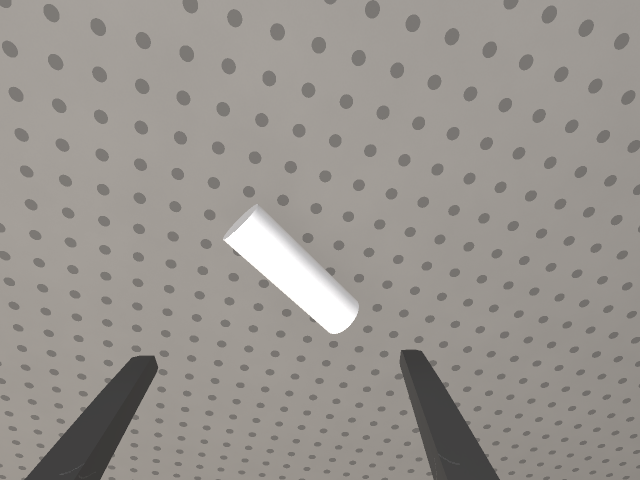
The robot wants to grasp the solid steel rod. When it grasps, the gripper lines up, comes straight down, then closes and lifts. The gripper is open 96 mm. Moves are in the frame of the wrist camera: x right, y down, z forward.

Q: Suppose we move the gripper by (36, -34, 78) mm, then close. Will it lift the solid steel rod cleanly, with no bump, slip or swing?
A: No.
